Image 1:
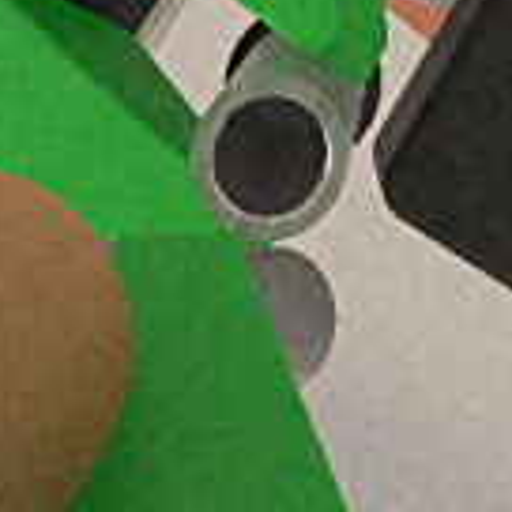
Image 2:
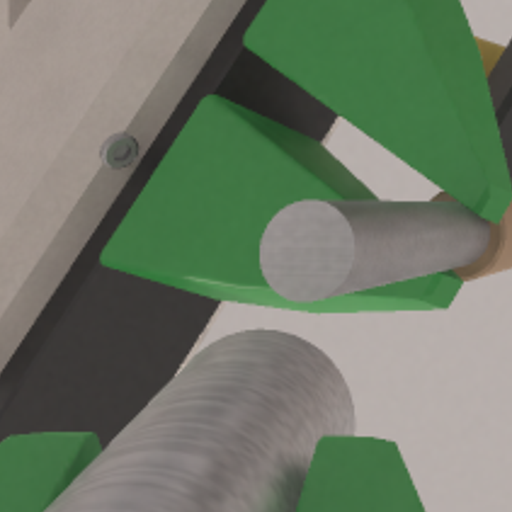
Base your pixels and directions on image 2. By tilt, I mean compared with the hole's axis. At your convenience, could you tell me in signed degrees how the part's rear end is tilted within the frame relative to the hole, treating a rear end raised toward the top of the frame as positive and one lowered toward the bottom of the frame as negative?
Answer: -11°
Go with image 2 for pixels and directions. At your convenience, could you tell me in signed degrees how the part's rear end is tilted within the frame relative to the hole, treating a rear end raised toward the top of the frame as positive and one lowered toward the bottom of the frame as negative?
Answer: -11°
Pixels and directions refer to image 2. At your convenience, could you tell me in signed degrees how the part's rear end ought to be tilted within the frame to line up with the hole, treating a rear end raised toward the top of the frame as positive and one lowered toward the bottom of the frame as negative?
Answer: +11°
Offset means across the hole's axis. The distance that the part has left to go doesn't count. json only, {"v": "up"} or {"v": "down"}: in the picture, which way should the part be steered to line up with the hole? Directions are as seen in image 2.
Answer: {"v": "down"}
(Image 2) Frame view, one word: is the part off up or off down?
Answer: up
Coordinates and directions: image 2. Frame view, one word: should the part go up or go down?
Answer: down
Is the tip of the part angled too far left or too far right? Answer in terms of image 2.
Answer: Too far left
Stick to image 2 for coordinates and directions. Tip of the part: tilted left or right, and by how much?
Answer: Left by 7°
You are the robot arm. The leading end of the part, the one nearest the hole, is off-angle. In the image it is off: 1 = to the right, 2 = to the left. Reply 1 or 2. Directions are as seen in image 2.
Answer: 2
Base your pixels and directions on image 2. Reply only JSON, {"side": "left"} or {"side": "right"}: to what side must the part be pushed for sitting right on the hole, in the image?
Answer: {"side": "right"}
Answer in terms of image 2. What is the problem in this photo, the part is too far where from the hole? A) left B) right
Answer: A
